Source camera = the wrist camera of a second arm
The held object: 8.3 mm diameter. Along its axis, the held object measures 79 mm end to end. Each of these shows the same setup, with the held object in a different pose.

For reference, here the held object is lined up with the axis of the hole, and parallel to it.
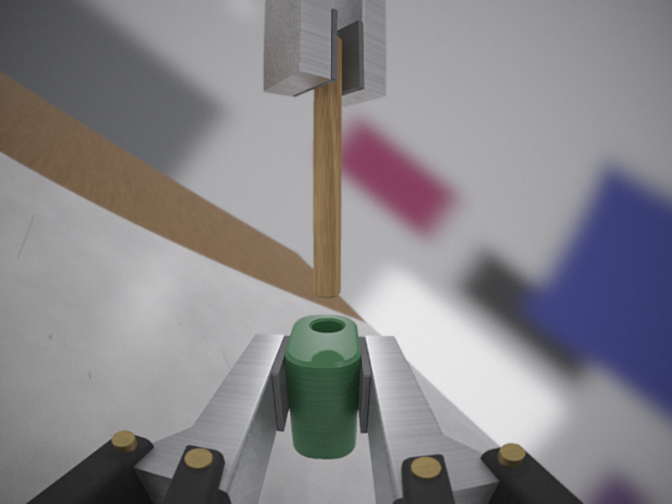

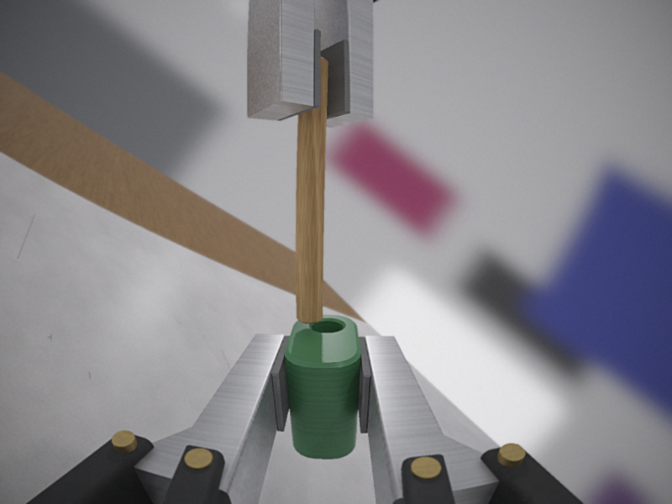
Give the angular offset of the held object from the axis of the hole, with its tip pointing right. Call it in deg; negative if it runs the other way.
-1
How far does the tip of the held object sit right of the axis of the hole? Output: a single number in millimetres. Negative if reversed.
-5.6
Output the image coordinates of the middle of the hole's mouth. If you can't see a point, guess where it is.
(327, 325)
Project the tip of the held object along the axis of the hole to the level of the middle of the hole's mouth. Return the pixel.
(309, 326)

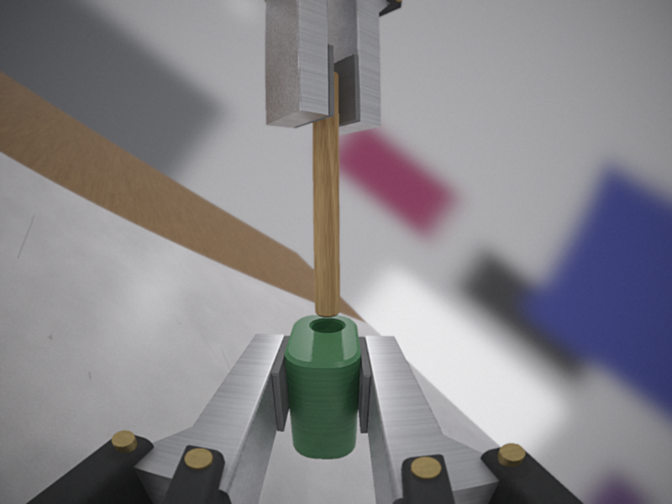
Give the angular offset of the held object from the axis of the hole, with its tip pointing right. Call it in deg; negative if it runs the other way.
1
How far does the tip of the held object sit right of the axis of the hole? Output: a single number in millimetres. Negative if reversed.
0.1
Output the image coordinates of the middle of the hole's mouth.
(327, 325)
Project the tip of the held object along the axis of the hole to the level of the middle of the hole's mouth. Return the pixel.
(327, 320)

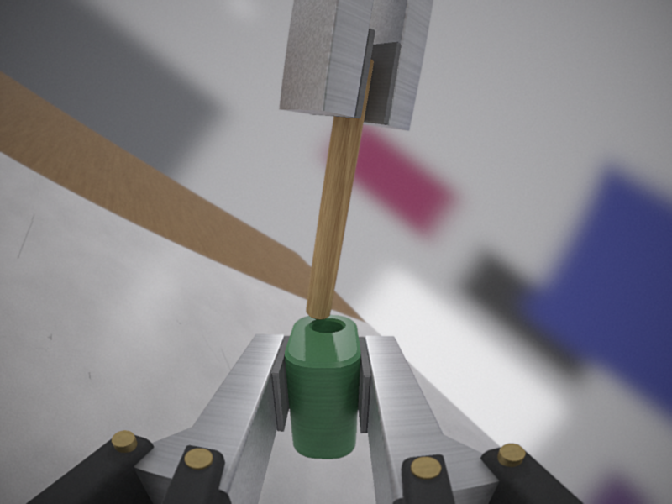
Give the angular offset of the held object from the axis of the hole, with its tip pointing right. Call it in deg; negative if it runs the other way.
-8
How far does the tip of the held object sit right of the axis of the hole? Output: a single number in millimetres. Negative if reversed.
-3.1
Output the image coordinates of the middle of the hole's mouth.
(327, 325)
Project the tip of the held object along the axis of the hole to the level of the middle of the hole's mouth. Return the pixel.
(317, 319)

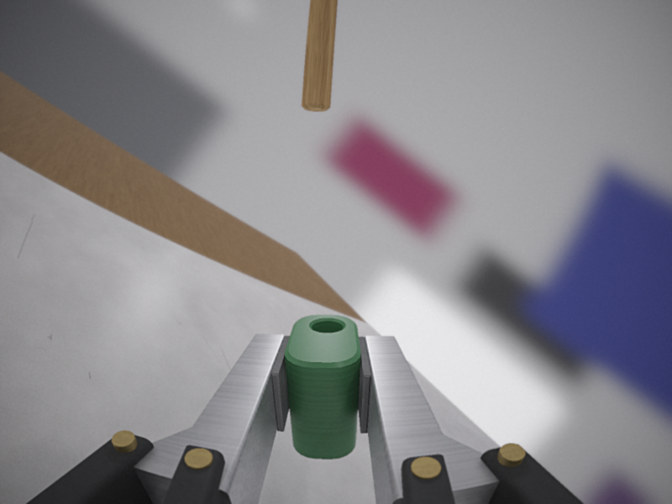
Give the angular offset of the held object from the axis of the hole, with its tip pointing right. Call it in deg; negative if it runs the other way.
-3
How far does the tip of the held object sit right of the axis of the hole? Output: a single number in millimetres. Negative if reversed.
-3.4
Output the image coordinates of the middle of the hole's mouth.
(327, 325)
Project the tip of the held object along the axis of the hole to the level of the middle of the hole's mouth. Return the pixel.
(316, 328)

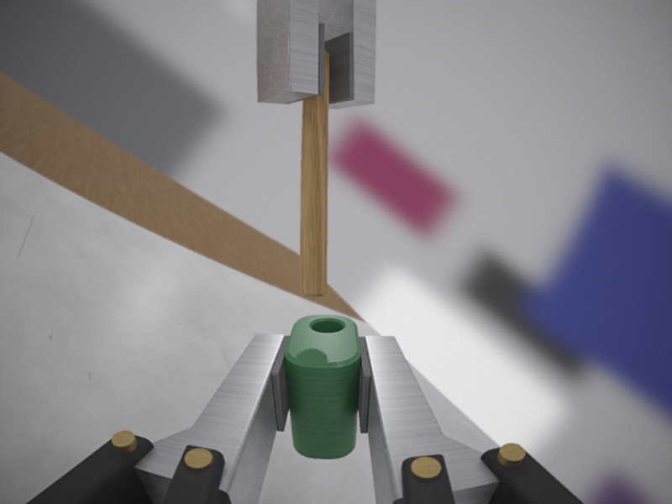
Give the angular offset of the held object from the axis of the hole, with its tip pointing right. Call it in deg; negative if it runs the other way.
-1
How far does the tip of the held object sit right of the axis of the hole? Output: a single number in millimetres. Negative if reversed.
-4.2
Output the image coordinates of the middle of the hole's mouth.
(327, 325)
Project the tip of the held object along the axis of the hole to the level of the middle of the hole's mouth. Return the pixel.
(314, 324)

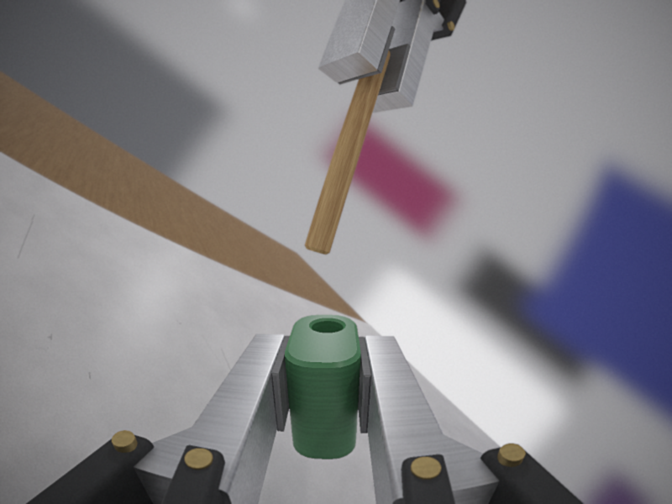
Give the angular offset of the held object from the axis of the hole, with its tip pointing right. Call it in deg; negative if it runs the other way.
-17
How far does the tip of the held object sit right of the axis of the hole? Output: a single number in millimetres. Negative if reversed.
-3.3
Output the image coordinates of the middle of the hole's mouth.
(327, 325)
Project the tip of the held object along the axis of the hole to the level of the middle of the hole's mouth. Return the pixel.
(317, 321)

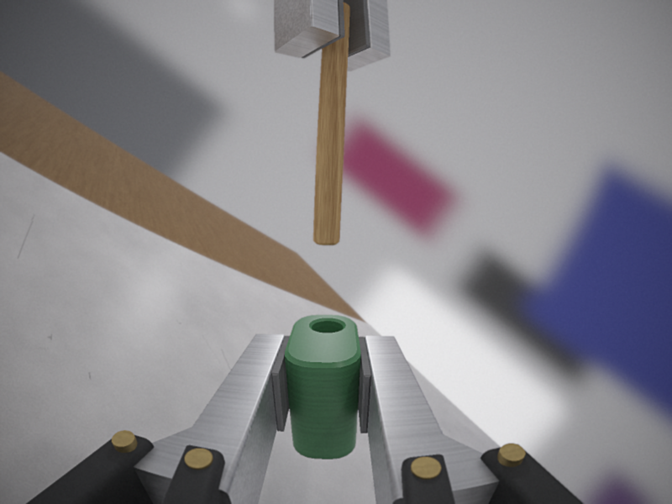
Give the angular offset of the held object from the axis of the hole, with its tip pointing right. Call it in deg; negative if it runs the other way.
-2
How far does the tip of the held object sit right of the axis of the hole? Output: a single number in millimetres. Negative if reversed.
-0.3
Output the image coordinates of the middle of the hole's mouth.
(327, 325)
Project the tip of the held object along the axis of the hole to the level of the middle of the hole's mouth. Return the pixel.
(326, 320)
